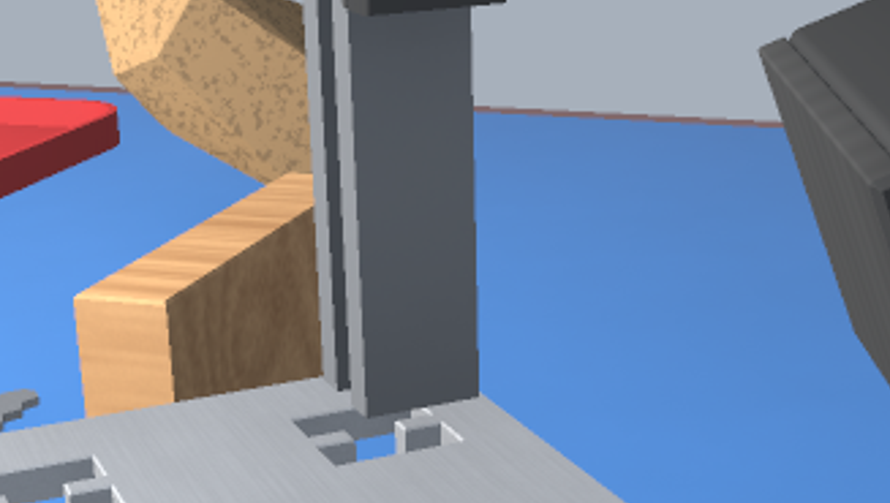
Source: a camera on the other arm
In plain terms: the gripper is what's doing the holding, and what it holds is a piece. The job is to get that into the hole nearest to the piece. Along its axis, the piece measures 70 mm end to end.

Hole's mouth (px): (375, 429)
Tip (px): (400, 388)
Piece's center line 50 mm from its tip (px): (387, 51)
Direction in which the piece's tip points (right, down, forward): [0.03, 0.94, 0.33]
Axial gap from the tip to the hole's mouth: 6 mm
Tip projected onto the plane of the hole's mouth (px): (401, 426)
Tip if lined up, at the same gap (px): (373, 390)
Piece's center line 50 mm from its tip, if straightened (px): (387, 51)

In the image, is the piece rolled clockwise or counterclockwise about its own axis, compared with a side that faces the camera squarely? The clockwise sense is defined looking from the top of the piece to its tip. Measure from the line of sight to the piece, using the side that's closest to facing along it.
Counterclockwise

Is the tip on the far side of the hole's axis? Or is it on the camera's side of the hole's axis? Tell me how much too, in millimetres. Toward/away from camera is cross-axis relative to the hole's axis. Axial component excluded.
0 mm

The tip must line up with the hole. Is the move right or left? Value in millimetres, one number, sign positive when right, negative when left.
-4

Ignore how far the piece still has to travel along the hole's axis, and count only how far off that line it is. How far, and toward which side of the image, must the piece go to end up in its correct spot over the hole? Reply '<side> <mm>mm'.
left 4mm
